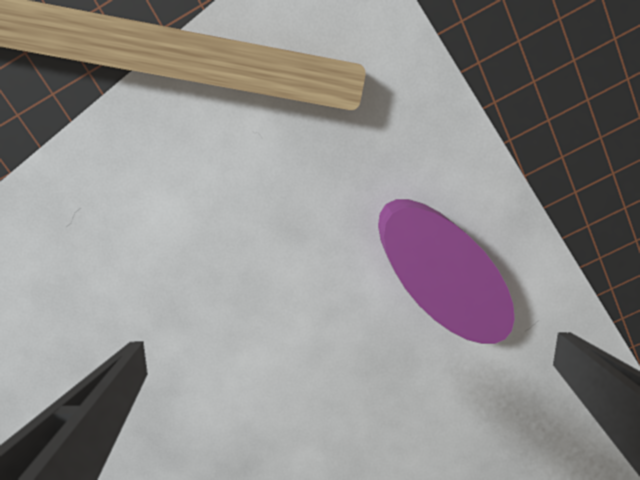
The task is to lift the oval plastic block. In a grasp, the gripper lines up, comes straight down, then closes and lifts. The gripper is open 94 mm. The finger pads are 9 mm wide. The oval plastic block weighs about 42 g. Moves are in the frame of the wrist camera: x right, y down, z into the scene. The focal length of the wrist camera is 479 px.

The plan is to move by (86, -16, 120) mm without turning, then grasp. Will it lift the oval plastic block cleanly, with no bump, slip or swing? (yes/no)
no

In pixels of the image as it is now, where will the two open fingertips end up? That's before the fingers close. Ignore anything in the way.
(416, 263) and (610, 259)

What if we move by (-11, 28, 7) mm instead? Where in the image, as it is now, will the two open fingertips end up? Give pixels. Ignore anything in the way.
(110, 465) and (497, 454)
